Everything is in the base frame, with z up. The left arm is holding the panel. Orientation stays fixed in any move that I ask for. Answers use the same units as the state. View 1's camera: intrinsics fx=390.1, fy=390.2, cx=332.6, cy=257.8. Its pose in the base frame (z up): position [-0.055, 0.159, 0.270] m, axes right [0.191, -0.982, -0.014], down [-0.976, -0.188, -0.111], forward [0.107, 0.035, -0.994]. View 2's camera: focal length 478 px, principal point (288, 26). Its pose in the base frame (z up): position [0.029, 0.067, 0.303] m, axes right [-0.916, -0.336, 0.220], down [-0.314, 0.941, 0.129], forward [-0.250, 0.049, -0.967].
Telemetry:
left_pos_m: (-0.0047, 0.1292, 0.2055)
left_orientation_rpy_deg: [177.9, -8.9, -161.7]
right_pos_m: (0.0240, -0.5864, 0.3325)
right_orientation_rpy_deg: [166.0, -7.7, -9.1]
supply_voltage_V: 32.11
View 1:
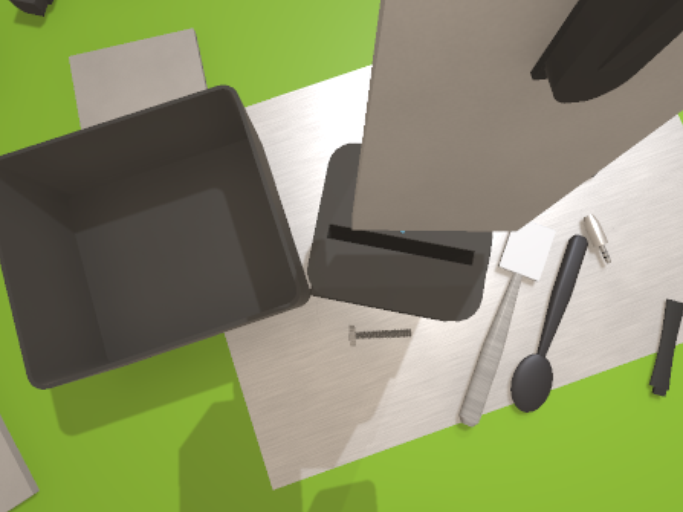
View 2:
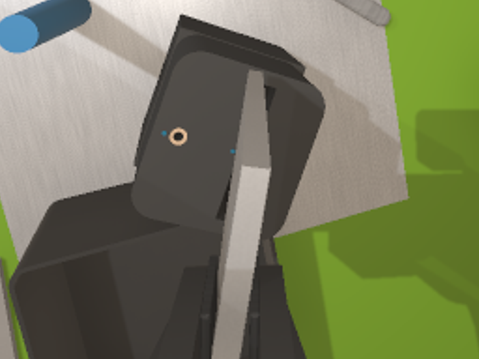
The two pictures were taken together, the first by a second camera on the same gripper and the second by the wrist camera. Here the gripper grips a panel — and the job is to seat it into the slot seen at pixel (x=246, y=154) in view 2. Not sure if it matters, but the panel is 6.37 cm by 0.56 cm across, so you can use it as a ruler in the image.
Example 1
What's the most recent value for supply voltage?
32.11 V
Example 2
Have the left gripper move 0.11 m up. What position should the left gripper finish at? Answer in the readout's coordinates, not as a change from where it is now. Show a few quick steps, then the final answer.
Now at (-0.0047, 0.1292, 0.2055)
Move by (0.0000, 0.0000, 0.1100)
x: -0.0047 + 0.0000 = -0.0047
y: 0.1292 + 0.0000 = 0.1292
z: 0.2055 + 0.1100 = 0.3155
So: (-0.0047, 0.1292, 0.3155)
